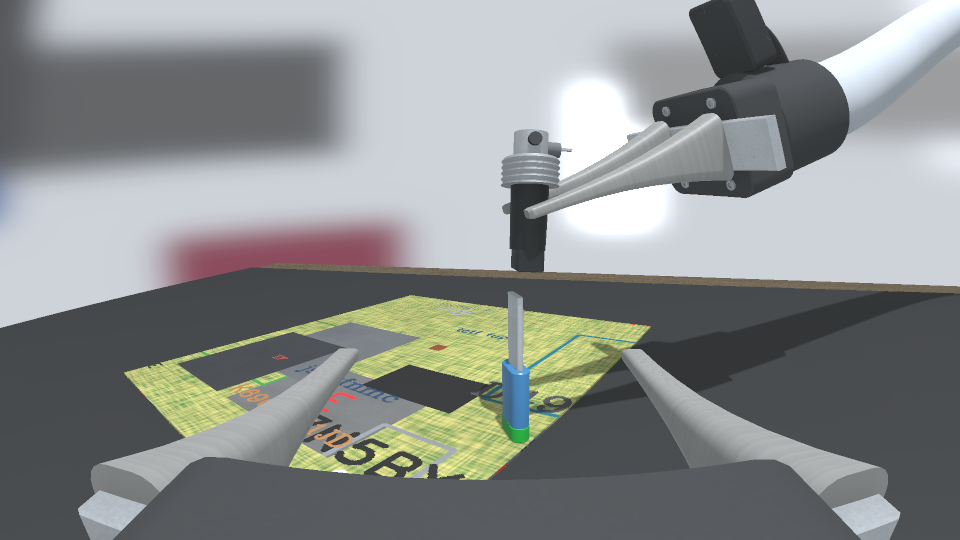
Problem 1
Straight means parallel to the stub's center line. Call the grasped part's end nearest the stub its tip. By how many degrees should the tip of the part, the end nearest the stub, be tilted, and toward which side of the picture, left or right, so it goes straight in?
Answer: 3° to the right
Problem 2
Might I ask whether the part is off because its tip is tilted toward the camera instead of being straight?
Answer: Yes
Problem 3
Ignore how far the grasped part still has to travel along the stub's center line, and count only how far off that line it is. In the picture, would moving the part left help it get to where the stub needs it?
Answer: Yes
